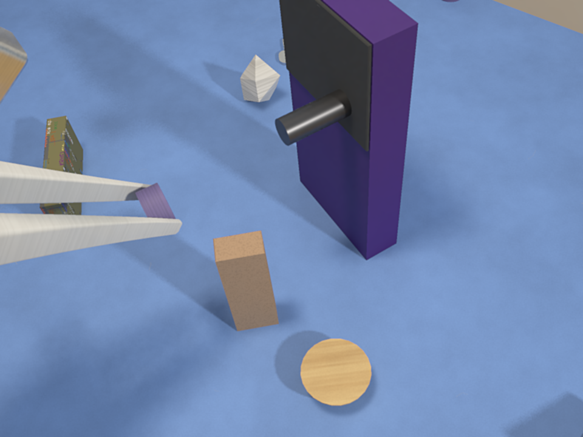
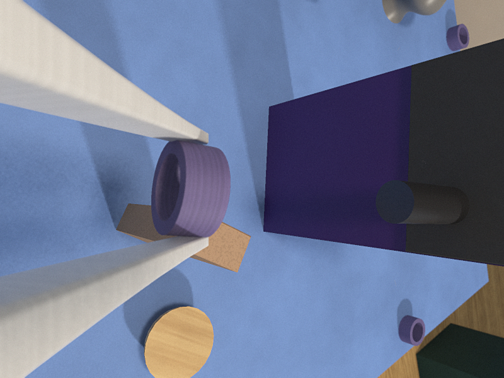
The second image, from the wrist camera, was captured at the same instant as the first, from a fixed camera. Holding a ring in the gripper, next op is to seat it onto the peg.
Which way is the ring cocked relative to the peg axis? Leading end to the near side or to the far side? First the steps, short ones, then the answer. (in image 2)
If it were straight, the ring would be seen about 61° from end-on
It's seen about 65° from end-on
Its tail end leans 65 - 61 = 4° to the far side, so its leading end points to the near side
Answer: near side
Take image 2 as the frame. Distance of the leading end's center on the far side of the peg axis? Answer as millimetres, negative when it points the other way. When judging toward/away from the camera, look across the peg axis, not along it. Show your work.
Image 2: leading end at (208, 192), peg at (394, 201)
Image 1: leading end at (168, 204), peg at (282, 132)
Let g be the gap along the axis, d the offset away from image 2's camera, and s the offset downward in image 2
s ≈ 0.8 mm
In image 2 it looks 51.4 mm out along the axis: 0.56 g + 0.83 d = 51.4
In image 1 it looks 73.2 mm out along the axis: 0.95 g + 0.23 d - 0.2 s = 73.2
Solving: g = 74.4 mm, d = 11.7 mm
Answer: 11.7
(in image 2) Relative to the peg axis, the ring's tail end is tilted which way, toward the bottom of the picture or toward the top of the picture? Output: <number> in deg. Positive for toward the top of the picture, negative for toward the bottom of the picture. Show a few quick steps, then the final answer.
Leading end at (208, 192)
10 mm back along its center line: (176, 188)
If it were straight, that would be at (177, 190)
The difference has a component of 2.1 px toward the top of the picture
At about 3.56 px/mm, that's 2.1 / 3.56 = 0.6 mm
Its tail end leans asin(0.6 / 10) = 3° that way, so its leading end points toward the bottom of the picture
Answer: 3
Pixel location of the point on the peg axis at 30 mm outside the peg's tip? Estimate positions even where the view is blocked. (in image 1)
(235, 155)
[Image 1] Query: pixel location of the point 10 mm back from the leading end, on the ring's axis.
(151, 212)
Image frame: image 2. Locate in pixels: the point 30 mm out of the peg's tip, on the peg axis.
(340, 198)
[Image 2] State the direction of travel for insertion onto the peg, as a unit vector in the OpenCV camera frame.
[0.81, 0.06, 0.58]
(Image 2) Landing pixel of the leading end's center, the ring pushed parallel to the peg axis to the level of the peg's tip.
(369, 202)
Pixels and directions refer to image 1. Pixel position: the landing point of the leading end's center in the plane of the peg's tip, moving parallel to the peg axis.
(284, 147)
